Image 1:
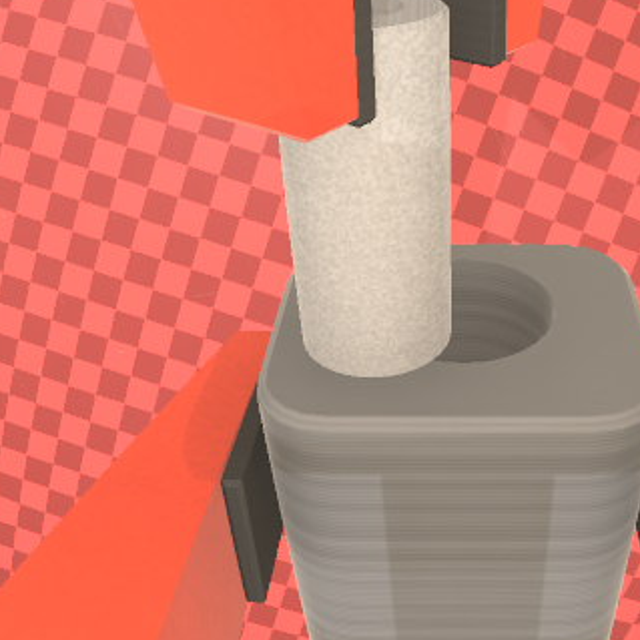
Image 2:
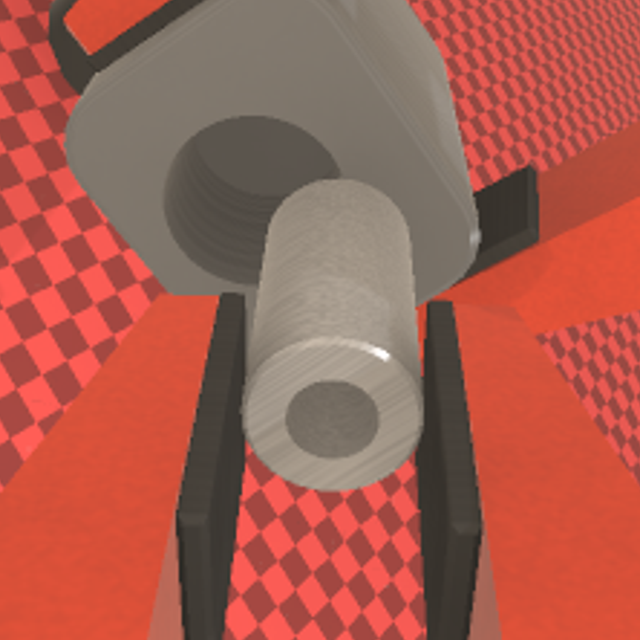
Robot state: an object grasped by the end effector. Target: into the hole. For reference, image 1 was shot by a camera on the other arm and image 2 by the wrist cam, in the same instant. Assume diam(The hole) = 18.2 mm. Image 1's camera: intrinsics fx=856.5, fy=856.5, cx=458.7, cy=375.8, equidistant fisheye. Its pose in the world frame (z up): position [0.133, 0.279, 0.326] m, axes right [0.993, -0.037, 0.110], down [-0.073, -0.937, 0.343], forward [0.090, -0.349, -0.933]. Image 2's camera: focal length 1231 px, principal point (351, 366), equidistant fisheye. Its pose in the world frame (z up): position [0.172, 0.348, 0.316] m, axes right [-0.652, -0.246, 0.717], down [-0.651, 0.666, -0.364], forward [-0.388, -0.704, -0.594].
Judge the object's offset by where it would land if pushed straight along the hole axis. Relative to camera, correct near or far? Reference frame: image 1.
Far
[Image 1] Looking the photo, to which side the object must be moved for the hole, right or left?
Right
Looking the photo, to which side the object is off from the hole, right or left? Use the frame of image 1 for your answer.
Left
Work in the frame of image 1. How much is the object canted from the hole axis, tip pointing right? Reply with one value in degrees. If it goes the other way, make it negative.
0
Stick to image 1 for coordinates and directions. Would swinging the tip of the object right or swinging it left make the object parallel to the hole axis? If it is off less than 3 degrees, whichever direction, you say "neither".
neither
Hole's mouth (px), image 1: (463, 306)
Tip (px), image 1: (377, 330)
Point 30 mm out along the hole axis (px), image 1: (464, 9)
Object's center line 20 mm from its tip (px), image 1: (364, 137)
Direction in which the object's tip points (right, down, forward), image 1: [0.00, 0.78, 0.63]
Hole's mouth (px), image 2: (254, 203)
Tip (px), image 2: (338, 245)
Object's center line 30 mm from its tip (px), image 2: (332, 411)
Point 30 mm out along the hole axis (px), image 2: (225, 360)
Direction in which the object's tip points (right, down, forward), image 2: [0.01, -0.52, 0.86]
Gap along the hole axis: 0.1 mm
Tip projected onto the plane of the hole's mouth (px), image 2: (338, 244)
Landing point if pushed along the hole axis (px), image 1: (377, 332)
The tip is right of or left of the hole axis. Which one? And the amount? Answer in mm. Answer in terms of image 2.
Right, 8.7 mm
